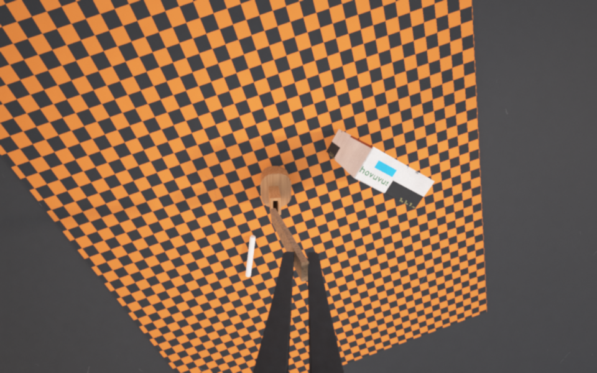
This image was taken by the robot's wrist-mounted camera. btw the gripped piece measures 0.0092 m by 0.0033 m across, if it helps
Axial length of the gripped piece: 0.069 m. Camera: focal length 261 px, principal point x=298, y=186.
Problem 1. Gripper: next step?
Tilt the gripped piece's back end 9° left and 5° farther from the camera, pivoting on its tip. Move the gripped piece 2 mm right. Then guide it straight in.
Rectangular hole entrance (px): x=275, y=206
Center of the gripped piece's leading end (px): x=273, y=215
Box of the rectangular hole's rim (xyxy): [272, 200, 278, 213]
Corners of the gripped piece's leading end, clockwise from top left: x=270, y=208, x=275, y=208, x=276, y=221, x=271, y=221
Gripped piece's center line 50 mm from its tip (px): x=292, y=250
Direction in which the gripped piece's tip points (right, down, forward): [-0.28, -0.25, 0.93]
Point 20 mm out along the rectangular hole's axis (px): x=277, y=220
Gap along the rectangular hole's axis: 12 mm
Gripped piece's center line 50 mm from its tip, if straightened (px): x=278, y=260
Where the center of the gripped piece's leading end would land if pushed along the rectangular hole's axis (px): x=272, y=207
